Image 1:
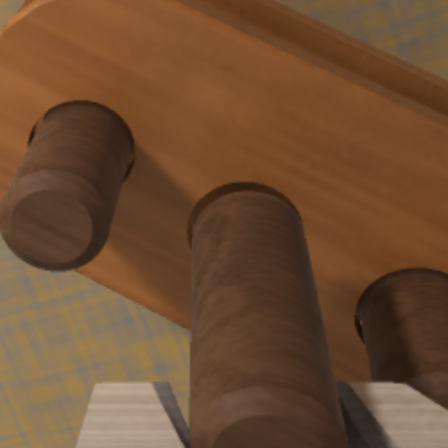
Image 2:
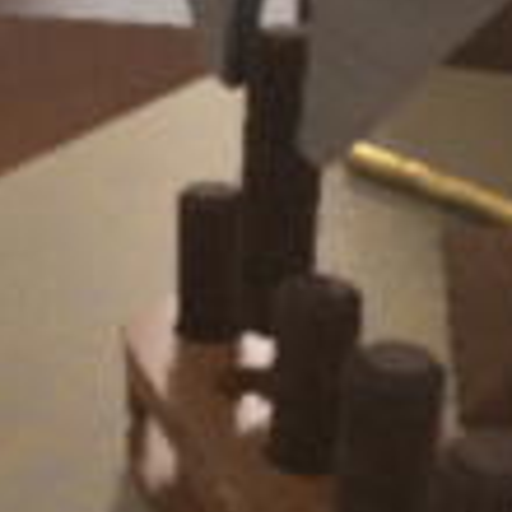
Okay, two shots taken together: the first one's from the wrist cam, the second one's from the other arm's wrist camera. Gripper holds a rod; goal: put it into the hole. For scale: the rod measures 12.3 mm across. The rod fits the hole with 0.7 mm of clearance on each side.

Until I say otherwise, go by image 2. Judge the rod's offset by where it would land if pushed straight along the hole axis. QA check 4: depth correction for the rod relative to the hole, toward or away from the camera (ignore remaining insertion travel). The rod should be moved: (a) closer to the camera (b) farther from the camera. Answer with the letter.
a
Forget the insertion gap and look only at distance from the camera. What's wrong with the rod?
Too far from the camera.
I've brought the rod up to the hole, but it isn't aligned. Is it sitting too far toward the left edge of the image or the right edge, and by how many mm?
The right edge, 2.5 mm
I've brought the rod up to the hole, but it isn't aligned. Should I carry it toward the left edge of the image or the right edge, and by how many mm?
The left edge, 2.5 mm
